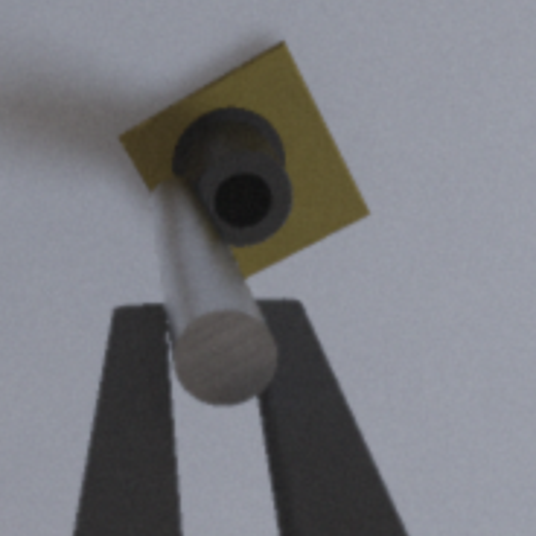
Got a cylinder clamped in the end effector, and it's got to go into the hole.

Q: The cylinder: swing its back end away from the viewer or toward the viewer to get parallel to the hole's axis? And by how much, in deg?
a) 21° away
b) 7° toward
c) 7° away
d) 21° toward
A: c

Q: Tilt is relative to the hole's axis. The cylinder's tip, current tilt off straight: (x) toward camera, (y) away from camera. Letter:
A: y

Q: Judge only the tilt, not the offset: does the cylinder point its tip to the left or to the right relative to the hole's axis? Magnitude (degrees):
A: left, 2°

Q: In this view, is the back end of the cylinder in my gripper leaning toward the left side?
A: No
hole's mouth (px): (242, 200)
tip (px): (178, 204)
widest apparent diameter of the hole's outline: 59 px
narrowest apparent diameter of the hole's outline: 55 px
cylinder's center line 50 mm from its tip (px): (207, 300)
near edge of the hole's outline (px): (235, 173)
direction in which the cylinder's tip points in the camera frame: [0.04, -0.30, 0.95]
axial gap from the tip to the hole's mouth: 0.17 cm
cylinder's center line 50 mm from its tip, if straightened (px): (205, 355)
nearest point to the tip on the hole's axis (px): (244, 204)
